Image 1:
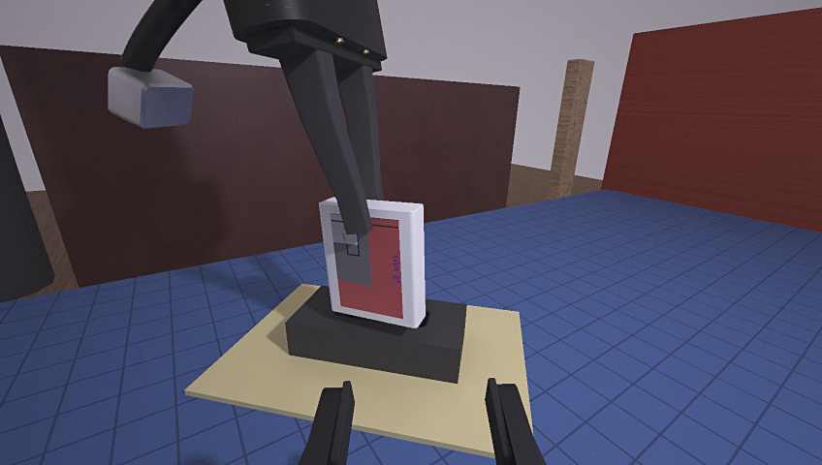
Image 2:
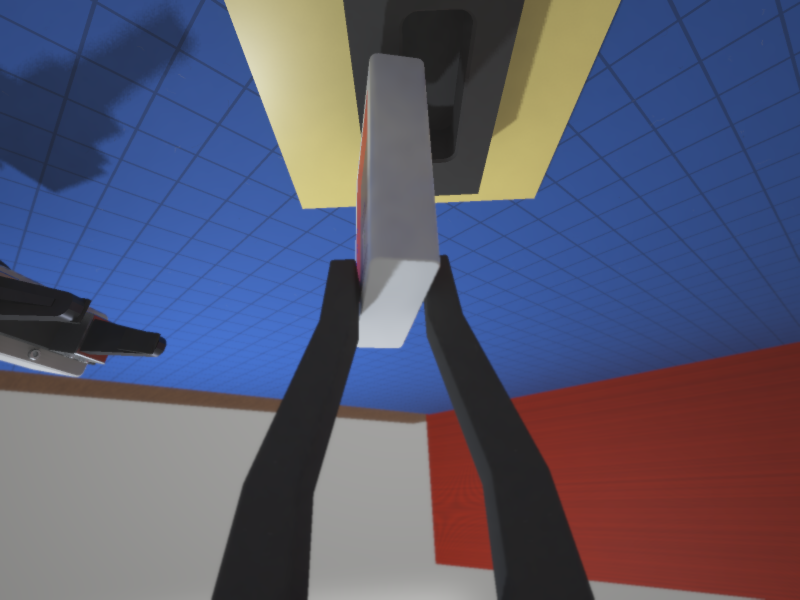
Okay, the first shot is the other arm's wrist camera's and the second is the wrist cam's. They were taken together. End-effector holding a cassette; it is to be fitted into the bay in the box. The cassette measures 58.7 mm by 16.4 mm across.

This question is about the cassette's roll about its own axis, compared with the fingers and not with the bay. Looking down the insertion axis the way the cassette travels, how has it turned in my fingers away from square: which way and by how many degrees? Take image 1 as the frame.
Clockwise, 10.1 degrees
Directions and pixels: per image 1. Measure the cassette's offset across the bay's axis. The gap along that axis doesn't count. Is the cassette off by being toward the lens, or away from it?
Toward the lens, 17.5 mm.
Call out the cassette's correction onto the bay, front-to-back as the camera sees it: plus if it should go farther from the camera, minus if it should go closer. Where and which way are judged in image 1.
+17.5 mm
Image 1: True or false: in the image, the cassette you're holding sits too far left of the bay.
True
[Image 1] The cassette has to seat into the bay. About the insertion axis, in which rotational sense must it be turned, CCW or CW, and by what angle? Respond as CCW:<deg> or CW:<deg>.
CCW:10.1
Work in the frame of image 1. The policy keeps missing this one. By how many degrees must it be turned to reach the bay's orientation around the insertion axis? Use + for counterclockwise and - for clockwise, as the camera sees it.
10.1°
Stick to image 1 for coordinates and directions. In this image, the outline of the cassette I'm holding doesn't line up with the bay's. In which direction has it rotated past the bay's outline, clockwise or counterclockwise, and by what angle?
Clockwise, 10.1°.
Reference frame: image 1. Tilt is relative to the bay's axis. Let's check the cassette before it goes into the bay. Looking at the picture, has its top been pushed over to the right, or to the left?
Left
